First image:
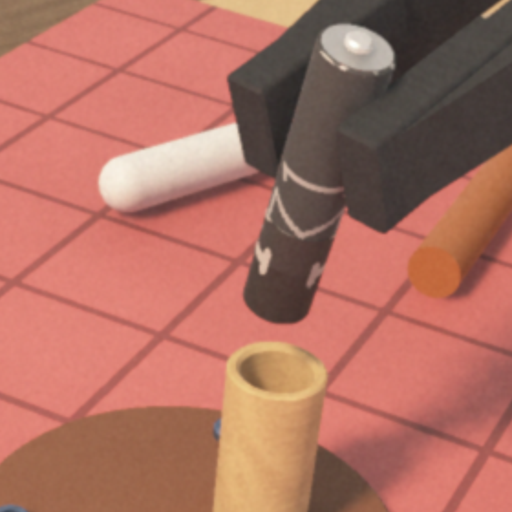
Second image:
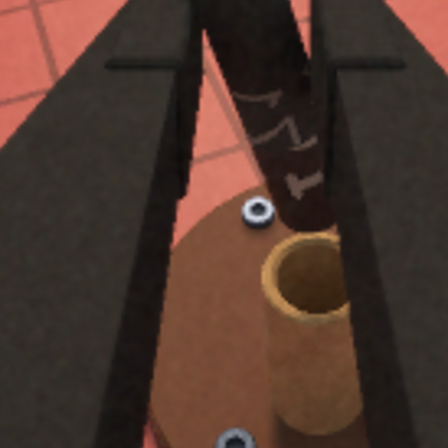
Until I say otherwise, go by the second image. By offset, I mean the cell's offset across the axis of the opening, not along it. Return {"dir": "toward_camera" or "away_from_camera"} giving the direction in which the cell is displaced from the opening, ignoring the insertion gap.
{"dir": "away_from_camera"}
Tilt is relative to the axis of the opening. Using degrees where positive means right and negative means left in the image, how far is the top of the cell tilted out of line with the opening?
-13°
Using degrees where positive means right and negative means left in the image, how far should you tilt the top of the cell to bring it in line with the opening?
13°
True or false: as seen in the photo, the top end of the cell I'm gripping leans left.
True
